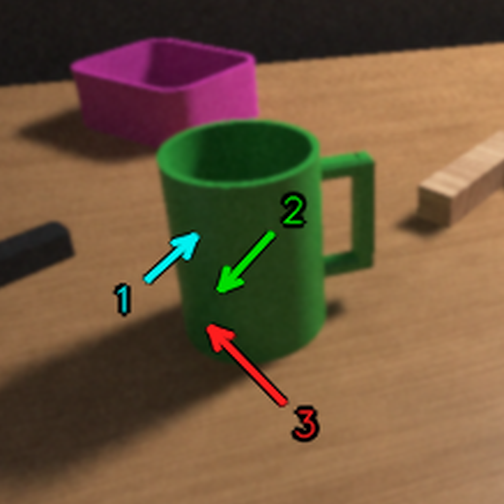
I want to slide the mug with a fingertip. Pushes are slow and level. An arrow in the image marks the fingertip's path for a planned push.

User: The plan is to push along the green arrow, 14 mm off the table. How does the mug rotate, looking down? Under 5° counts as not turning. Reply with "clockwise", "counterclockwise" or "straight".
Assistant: counterclockwise
